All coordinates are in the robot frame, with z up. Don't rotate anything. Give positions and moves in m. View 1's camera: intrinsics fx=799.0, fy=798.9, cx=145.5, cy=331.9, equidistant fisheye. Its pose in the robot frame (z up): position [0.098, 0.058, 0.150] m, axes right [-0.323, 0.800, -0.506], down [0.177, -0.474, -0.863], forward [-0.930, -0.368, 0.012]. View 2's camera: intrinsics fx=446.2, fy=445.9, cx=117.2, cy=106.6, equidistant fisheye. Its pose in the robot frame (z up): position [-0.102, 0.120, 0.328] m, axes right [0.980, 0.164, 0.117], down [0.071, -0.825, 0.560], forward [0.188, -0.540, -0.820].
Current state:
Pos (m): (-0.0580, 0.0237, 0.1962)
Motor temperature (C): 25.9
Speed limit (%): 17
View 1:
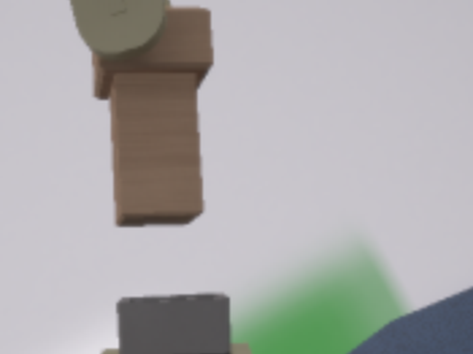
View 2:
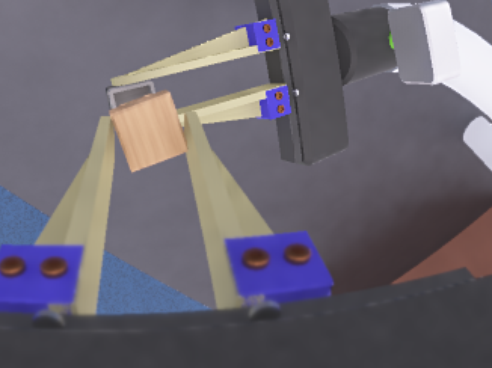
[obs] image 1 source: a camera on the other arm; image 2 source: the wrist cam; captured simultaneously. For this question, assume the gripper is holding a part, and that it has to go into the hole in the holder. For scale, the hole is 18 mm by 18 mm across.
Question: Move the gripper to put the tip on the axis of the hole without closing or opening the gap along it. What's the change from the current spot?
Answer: (-0.0004, 0.0018, -0.0010)
